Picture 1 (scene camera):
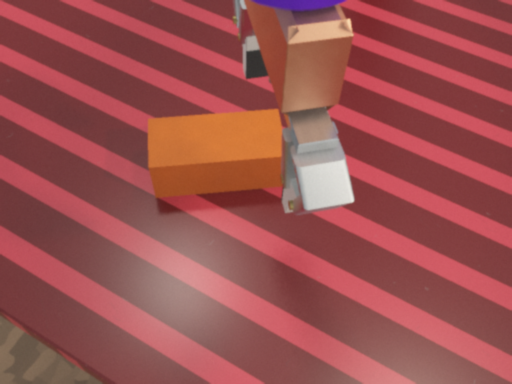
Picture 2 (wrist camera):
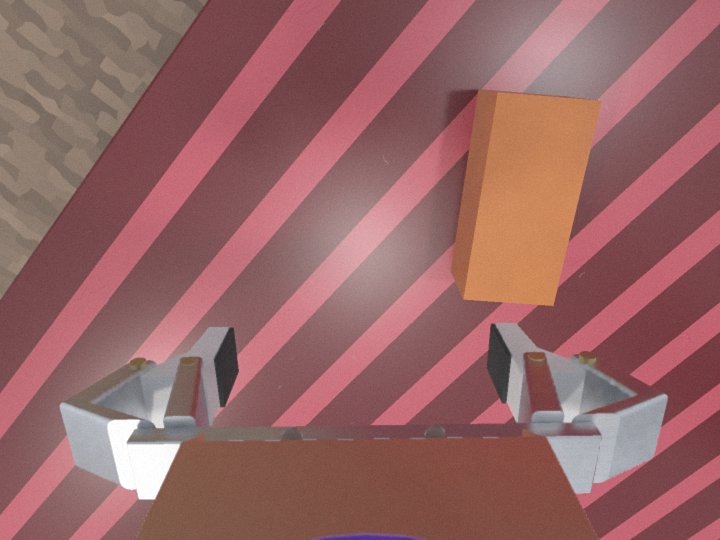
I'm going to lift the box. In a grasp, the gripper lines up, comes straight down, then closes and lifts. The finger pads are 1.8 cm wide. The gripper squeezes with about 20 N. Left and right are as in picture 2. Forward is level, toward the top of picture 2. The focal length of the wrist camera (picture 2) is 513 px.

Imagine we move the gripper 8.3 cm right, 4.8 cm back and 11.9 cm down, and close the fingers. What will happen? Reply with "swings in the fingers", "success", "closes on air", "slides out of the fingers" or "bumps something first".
closes on air
